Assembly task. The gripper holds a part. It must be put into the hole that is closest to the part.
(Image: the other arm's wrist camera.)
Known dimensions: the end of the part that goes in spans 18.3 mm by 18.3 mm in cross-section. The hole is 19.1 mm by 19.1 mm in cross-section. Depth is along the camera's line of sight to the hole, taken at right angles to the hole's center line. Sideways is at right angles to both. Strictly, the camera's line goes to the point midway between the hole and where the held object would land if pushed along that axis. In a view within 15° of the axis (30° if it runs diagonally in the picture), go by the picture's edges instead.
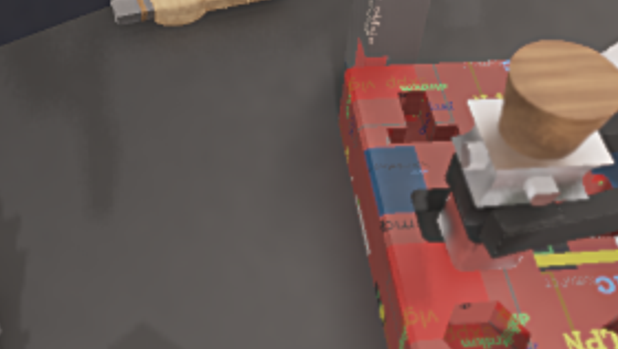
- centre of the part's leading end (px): [476, 242]
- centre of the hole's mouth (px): [449, 214]
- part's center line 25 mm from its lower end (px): [507, 187]
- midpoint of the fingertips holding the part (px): [473, 204]
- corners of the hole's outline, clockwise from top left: [408, 189], [473, 185], [491, 239], [423, 244]
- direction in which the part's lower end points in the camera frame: [-0.09, 0.61, 0.79]
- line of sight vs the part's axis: 38°
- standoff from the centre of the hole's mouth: 2.5 mm
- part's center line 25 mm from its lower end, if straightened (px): [500, 182]
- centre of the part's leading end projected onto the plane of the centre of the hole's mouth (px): [474, 247]

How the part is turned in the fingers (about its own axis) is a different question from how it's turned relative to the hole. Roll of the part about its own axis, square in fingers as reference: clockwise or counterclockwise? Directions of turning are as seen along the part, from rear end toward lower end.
clockwise

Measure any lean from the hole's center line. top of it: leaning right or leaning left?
right

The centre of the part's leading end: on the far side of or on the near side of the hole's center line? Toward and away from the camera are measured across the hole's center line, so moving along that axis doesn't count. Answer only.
near side

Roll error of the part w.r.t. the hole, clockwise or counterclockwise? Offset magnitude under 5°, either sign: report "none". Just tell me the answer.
none
